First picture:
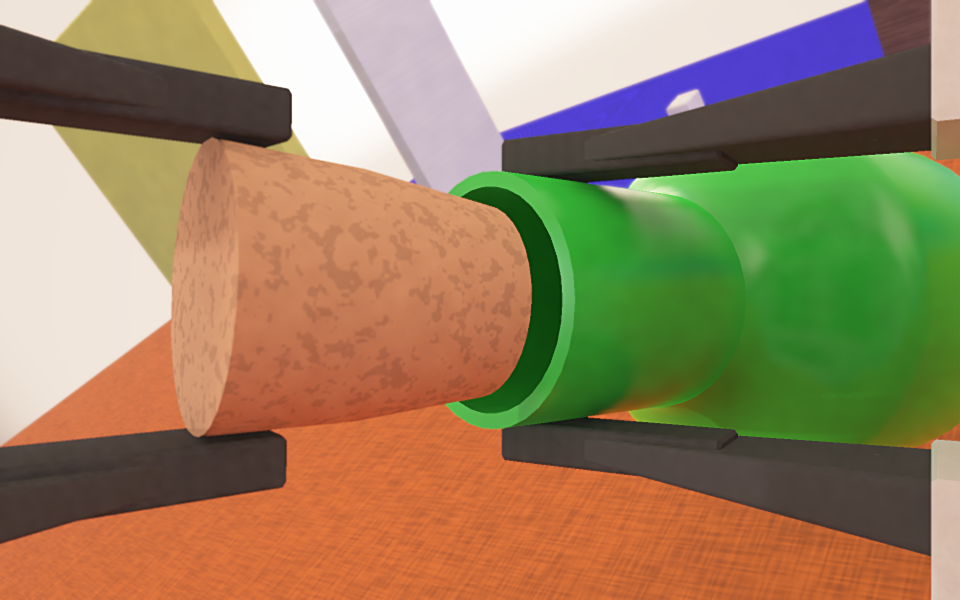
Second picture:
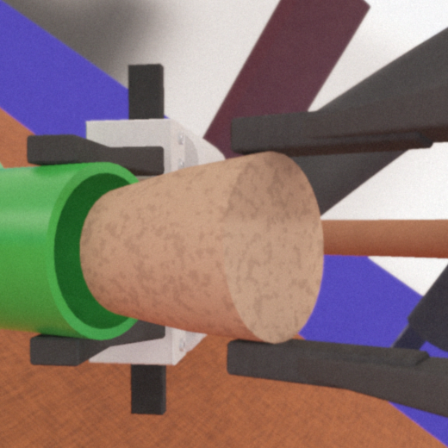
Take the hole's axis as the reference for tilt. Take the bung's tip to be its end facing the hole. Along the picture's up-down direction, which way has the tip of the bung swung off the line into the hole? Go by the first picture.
Downward
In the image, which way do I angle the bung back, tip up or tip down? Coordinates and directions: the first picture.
Tip up
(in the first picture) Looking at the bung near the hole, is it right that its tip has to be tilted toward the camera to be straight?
No
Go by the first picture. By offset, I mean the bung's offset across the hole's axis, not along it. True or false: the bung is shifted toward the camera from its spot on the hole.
True
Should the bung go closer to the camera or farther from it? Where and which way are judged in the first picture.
Farther
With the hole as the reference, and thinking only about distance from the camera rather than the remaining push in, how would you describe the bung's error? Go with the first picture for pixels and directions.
Closer to the camera than the target
